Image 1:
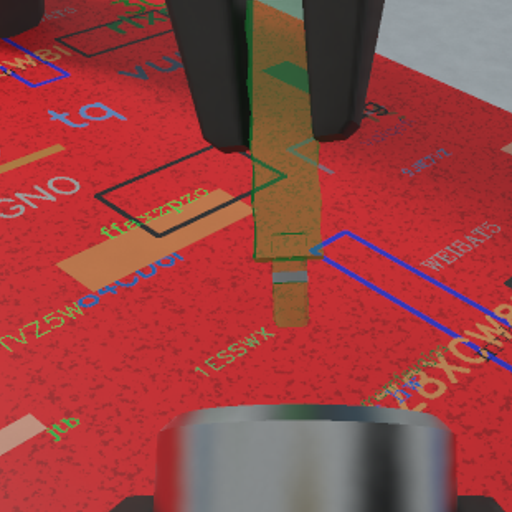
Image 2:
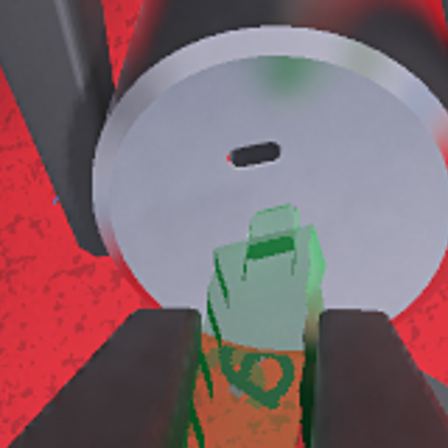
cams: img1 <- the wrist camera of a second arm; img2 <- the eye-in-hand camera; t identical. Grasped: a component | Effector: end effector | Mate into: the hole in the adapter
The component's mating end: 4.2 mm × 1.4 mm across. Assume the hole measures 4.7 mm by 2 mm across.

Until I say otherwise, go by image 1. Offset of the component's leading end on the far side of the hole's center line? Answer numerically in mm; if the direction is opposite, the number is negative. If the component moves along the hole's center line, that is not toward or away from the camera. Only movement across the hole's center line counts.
0.2
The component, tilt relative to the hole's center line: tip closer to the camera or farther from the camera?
Farther
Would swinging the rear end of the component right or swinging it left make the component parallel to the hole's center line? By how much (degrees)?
Right, 3°
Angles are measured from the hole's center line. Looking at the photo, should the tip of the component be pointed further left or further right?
It should be pointed further left.
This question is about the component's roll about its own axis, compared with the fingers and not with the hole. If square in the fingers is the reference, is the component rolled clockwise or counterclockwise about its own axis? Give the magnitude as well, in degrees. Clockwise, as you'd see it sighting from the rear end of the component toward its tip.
Counterclockwise, 15°
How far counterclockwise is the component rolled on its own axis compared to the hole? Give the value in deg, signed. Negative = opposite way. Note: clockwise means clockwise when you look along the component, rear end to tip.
1
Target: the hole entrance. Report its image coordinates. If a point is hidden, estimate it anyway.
(312, 414)
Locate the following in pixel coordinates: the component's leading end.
(291, 326)
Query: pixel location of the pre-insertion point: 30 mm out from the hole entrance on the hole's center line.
(316, 167)
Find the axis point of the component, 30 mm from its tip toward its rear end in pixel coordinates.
(282, 80)
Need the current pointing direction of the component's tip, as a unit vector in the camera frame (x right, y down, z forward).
[0.05, 0.98, -0.17]
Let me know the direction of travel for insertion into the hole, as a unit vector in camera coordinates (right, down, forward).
[0.00, 0.96, -0.29]
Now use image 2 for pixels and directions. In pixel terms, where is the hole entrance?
(255, 156)
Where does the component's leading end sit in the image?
(275, 213)
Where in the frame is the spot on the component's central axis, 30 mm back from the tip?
(253, 404)
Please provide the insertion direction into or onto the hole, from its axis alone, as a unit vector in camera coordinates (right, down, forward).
[0.03, -0.35, 0.93]
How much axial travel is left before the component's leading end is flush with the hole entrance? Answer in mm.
10.2 mm
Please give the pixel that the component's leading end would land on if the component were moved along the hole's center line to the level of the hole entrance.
(282, 151)
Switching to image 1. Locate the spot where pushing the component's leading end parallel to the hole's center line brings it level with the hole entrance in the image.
(289, 415)
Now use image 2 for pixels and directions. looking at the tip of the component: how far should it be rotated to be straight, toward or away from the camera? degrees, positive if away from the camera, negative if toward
-8°
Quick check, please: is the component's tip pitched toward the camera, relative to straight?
No
